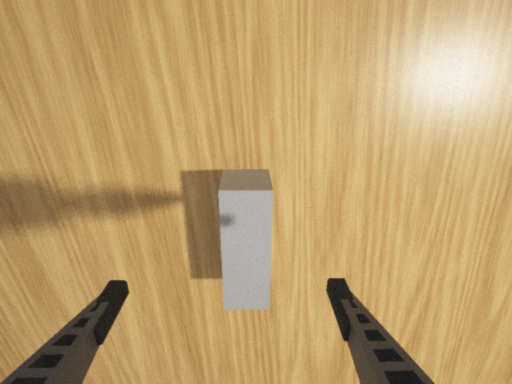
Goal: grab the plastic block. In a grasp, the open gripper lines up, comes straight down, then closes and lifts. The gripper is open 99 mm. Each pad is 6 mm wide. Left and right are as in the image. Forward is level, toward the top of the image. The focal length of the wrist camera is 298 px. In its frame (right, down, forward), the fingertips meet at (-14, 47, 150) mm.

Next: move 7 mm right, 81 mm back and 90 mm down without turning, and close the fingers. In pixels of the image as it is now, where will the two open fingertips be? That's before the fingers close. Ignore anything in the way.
(189, 289) and (300, 288)

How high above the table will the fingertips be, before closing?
29 mm

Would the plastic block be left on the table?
No

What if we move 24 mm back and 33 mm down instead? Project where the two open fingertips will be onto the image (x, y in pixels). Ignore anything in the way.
(154, 281) and (310, 280)

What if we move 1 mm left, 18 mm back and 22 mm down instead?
(146, 285) and (313, 283)

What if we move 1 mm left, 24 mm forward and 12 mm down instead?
(126, 232) and (322, 231)

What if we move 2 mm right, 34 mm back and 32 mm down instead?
(159, 293) and (313, 292)
